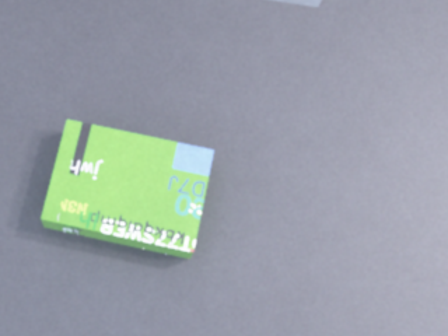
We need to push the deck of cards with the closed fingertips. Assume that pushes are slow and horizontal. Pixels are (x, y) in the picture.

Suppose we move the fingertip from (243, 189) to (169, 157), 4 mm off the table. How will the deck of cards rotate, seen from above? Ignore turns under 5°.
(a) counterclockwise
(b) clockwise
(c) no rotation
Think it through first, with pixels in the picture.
In the picture, it goes mostly left.
The center of mass is at (128, 188).
The push's line passes above the center of mass.
Pushing left, above the center of mass, turns it counterclockwise.
Answer: a
